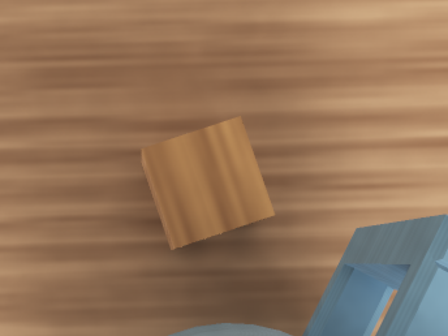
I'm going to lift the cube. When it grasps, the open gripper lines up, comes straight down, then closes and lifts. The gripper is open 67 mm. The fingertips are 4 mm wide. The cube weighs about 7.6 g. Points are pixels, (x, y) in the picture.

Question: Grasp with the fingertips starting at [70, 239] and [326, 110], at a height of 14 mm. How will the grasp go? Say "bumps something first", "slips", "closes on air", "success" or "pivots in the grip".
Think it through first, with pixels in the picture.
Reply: Way in: clear.
The fingers overlap it by 9 mm from their tips.
Width at the pads: 23 mm
Once gripped, the pads press on it about 10° from head-on.
Weight: about 7.6 g
Center of mass: [203, 186], 3 mm horizontally from the middle of where it's gripped
The pads can hold that.
Answer: success
